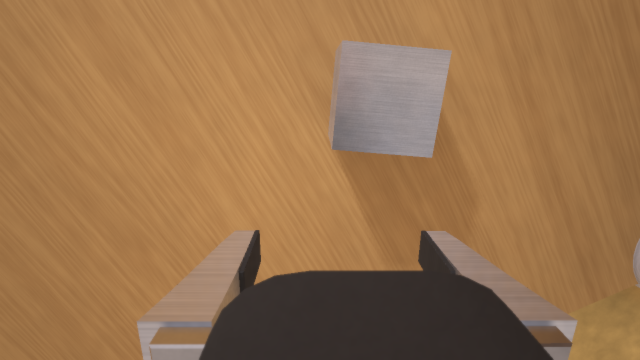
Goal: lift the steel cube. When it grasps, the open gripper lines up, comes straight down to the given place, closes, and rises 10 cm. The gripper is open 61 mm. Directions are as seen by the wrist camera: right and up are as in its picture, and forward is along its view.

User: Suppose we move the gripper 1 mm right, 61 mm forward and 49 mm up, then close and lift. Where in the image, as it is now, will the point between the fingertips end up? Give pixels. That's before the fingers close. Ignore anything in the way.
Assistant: (336, 138)

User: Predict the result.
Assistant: A finger hits the steel cube on the way in.

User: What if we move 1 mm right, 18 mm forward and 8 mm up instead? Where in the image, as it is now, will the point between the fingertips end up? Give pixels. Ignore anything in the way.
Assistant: (340, 219)

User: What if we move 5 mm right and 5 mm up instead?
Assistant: (353, 231)

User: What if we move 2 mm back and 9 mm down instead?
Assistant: (340, 270)

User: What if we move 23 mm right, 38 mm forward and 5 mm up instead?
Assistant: (381, 220)

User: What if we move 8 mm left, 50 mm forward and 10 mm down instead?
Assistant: (319, 245)

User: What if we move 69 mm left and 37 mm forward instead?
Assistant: (195, 230)

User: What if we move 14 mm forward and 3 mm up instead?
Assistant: (338, 231)

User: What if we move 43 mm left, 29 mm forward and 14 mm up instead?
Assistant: (244, 204)
